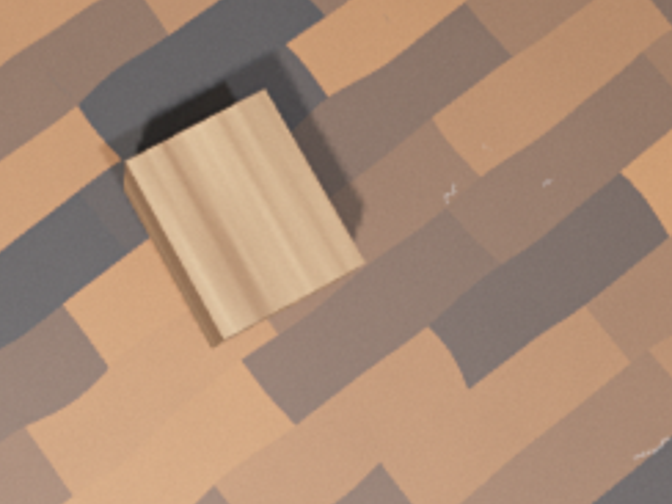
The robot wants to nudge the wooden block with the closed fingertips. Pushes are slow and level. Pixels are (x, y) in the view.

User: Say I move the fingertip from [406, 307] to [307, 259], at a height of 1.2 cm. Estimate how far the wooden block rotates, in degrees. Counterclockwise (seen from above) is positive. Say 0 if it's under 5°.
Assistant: 0
